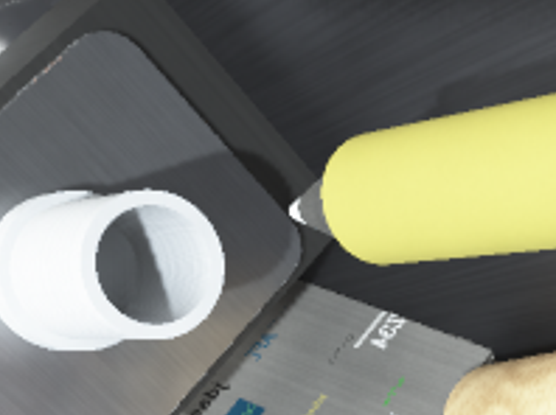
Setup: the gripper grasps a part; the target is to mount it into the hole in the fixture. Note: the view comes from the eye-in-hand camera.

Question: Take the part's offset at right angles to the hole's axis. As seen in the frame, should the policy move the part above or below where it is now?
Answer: Below
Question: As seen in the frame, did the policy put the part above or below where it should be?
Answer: Above
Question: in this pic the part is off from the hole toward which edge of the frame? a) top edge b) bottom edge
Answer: a
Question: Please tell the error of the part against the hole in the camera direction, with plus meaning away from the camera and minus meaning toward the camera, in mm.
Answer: +1.0 mm
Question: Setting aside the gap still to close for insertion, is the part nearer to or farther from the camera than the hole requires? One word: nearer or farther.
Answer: farther
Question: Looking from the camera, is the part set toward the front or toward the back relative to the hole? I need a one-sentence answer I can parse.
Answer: It is set toward the back.
